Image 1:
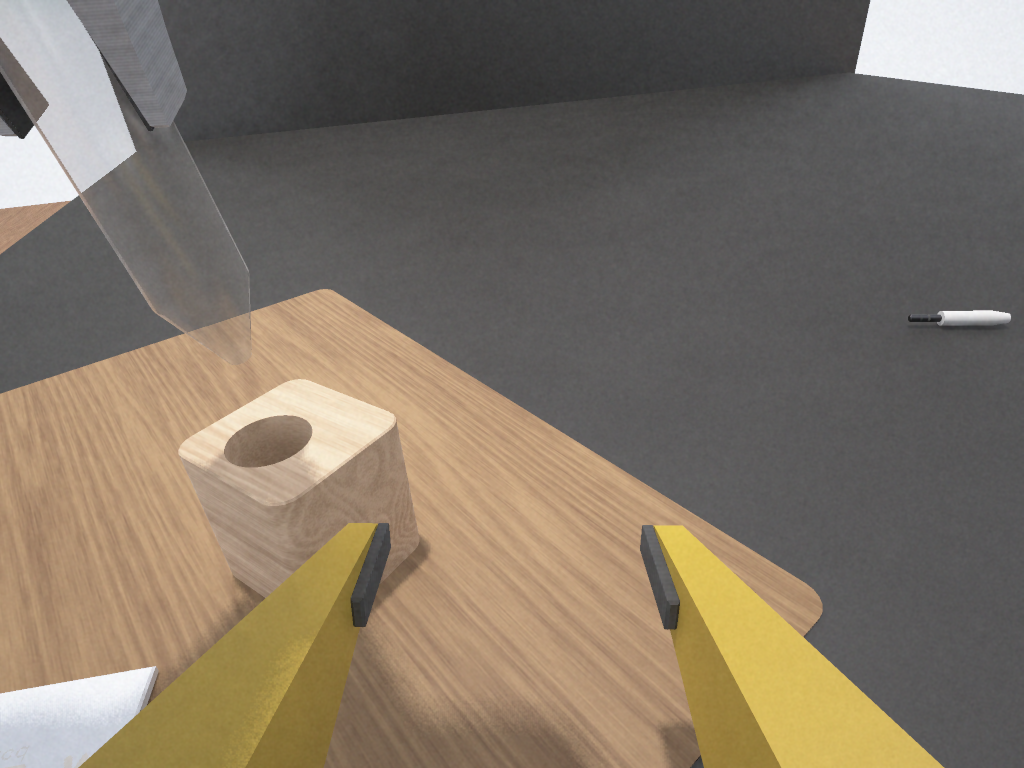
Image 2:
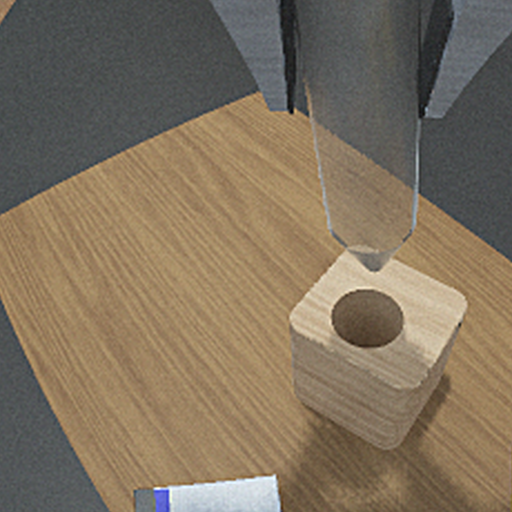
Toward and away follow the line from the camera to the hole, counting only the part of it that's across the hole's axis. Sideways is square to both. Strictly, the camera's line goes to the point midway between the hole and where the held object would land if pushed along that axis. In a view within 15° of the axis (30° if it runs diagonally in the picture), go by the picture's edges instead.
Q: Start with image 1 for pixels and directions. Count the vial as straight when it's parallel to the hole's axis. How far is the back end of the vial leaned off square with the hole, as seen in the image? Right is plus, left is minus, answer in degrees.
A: -9°
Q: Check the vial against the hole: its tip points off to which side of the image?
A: Right
